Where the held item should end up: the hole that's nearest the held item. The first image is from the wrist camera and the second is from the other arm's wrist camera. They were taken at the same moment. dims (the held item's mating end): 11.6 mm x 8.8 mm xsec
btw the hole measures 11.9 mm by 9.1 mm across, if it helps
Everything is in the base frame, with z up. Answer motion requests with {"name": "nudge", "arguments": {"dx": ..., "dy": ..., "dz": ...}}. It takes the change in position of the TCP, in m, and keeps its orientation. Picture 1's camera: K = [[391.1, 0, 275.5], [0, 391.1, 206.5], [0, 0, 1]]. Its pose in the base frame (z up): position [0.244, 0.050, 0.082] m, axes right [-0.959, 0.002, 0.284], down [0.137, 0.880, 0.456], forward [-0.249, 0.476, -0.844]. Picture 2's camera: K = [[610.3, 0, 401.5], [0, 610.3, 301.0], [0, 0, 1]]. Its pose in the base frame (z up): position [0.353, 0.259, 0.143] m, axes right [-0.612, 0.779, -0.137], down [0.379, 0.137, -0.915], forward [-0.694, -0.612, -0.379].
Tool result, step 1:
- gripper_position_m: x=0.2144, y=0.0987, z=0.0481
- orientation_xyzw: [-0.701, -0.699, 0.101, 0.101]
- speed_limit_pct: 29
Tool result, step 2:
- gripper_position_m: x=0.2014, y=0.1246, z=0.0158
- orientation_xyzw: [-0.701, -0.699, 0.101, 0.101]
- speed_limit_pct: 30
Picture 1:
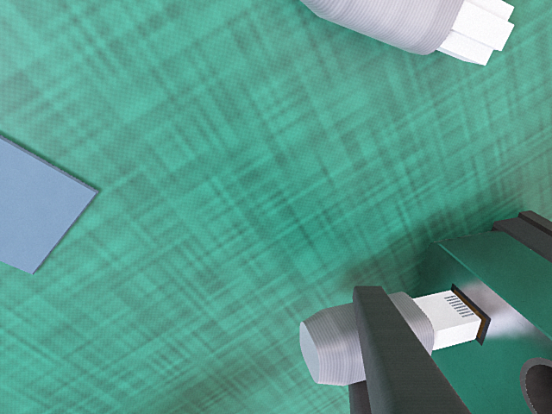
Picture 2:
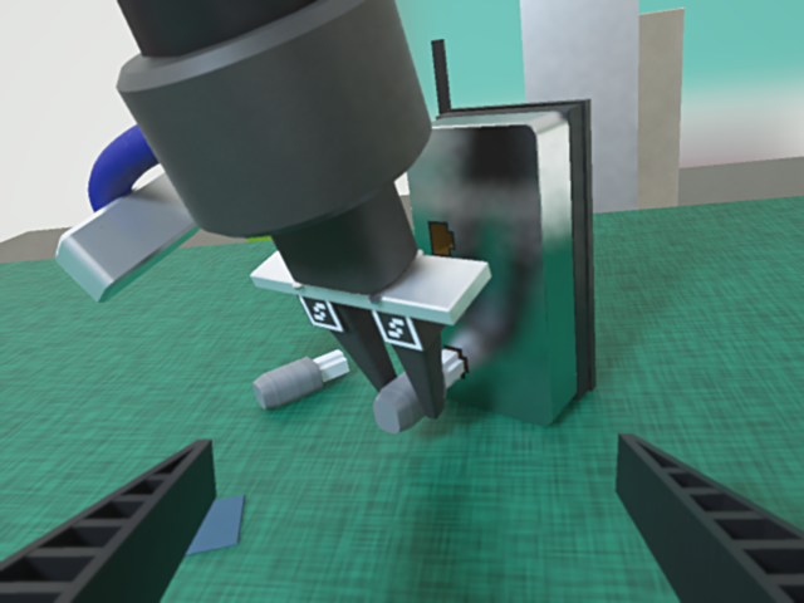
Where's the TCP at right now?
x=0.2014, y=0.1246, z=0.0158

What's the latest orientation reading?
[-0.701, -0.699, 0.101, 0.101]

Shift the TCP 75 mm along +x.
{"name": "nudge", "arguments": {"dx": 0.0750, "dy": 0.0000, "dz": 0.0000}}
